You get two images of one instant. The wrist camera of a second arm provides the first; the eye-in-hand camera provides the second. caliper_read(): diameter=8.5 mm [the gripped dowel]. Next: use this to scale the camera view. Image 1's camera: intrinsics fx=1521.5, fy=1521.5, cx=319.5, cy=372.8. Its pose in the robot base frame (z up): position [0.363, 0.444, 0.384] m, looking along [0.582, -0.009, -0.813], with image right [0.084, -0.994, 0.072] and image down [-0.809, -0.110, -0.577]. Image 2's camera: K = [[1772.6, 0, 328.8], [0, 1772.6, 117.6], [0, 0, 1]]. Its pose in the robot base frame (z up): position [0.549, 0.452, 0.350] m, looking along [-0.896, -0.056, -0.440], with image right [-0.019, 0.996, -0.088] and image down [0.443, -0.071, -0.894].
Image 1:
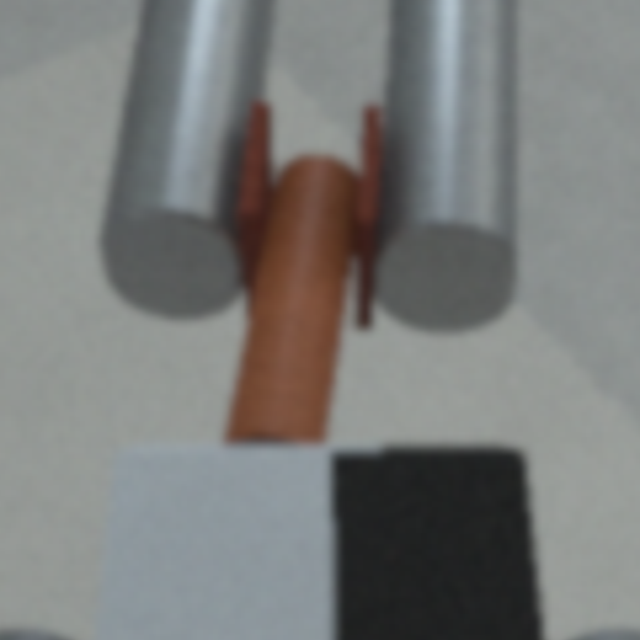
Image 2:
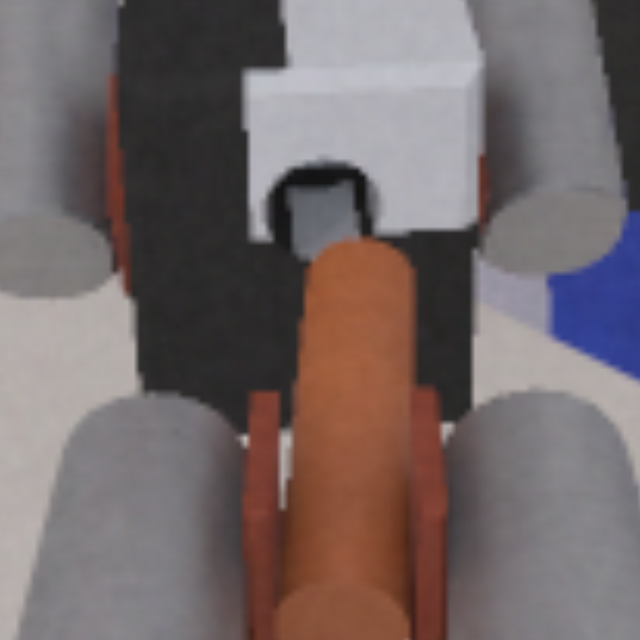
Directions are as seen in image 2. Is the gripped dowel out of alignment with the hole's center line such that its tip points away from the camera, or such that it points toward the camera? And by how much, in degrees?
Toward, 2°
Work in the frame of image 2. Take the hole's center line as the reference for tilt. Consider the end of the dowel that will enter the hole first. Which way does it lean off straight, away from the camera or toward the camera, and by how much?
Toward the camera, 2°
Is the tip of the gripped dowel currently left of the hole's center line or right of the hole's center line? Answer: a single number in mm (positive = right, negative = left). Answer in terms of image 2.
2.3
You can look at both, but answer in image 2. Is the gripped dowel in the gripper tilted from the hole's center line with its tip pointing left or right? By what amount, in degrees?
Right, 7°
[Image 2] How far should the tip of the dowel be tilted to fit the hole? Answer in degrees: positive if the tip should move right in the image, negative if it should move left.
-7°
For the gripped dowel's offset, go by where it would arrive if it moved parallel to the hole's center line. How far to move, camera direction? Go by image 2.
2.4 mm toward the camera.
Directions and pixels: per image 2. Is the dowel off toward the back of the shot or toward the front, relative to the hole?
Toward the back
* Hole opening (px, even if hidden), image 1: (299, 530)
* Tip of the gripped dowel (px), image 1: (270, 468)
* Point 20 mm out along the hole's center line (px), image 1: (301, 335)
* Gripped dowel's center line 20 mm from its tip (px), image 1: (300, 297)
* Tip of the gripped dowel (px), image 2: (360, 282)
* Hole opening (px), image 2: (322, 210)
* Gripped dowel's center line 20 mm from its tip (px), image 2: (350, 458)
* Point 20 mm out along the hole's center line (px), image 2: (340, 359)
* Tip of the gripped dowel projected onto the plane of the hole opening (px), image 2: (353, 230)
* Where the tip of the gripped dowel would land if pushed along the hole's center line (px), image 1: (268, 544)
